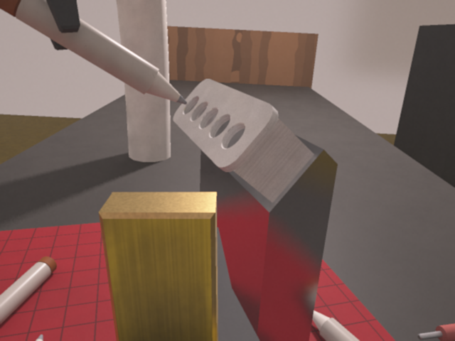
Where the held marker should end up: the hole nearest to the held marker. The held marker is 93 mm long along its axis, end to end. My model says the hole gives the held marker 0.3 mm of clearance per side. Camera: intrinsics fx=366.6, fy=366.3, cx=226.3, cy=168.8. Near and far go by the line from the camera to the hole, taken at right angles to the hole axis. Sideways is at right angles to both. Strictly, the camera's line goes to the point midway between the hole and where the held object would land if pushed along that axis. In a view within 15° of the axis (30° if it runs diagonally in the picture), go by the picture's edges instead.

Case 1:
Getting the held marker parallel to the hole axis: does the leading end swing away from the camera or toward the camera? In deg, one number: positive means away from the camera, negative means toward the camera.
4
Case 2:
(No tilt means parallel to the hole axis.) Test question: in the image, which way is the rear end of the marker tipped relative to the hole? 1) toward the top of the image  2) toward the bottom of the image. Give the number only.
2
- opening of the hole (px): [219, 125]
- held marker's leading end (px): [186, 103]
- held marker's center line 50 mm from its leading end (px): [97, 48]
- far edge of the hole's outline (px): [215, 122]
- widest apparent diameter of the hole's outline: 28 px
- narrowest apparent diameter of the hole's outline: 11 px
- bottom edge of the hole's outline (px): [210, 136]
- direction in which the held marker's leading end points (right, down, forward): [0.80, 0.45, 0.40]
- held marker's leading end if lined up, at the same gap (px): [190, 100]
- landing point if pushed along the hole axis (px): [215, 128]
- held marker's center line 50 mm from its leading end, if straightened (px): [107, 34]
